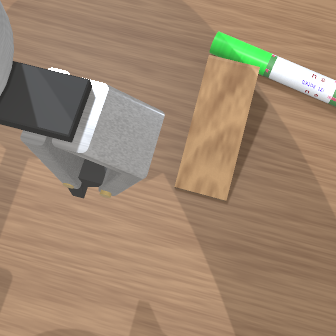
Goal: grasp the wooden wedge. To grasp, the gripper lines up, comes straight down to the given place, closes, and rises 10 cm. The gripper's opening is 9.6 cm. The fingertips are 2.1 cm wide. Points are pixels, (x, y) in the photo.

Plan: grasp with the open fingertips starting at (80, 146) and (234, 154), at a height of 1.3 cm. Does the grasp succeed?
No.
